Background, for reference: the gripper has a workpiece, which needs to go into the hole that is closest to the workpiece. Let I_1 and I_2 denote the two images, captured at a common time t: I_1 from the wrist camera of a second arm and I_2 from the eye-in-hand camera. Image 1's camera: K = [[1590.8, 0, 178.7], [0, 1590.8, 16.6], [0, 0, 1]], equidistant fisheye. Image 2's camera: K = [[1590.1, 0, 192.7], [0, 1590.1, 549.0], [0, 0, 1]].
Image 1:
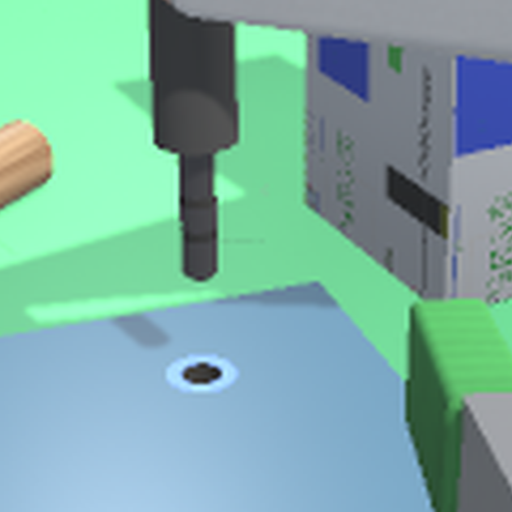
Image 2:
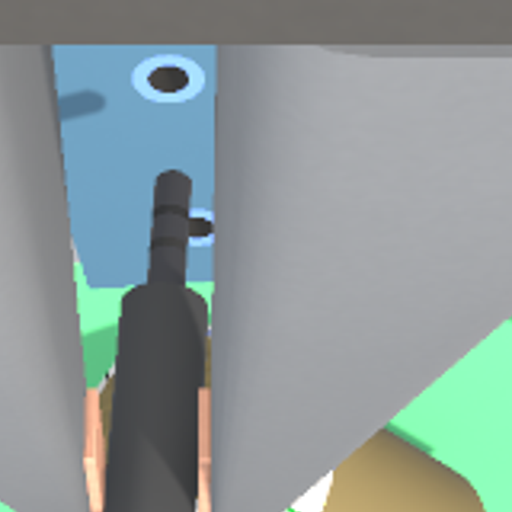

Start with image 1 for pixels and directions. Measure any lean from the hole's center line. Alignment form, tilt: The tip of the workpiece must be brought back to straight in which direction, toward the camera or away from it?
The tip must be brought back 3° away from the camera.
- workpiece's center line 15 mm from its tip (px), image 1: (195, 129)
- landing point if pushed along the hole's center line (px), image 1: (202, 376)
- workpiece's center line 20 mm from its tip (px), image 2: (160, 364)
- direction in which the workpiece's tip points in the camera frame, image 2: [0.05, -0.92, 0.39]
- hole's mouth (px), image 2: (168, 79)
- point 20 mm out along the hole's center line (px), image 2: (167, 254)
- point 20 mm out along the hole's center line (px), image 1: (197, 193)
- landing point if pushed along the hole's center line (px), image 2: (174, 79)
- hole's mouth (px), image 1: (201, 374)
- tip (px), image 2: (173, 177)
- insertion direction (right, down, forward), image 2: [0.00, -0.92, 0.39]
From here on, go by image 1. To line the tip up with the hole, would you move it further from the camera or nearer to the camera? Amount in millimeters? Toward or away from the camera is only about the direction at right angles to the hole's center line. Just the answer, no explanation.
further, 0.5 mm
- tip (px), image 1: (200, 275)
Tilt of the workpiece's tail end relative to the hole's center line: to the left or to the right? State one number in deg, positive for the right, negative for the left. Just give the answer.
-1
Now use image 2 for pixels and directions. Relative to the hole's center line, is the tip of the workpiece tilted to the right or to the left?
right
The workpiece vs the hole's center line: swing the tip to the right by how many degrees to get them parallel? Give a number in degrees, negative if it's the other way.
-3
